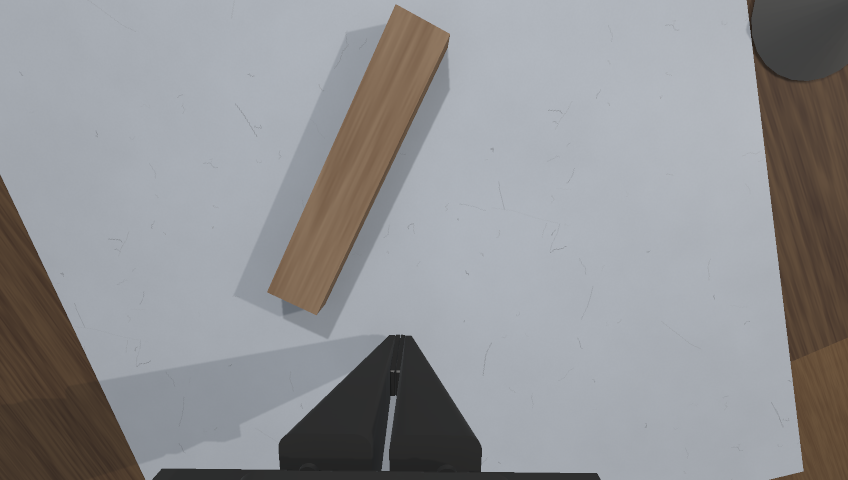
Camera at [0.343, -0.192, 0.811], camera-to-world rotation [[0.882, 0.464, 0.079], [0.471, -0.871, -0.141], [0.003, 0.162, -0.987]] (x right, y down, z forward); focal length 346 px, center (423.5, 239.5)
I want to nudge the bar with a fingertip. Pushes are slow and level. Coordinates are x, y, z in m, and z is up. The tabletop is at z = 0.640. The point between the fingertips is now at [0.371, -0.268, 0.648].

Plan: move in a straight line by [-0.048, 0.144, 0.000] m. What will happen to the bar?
It slides along with almost no turn.
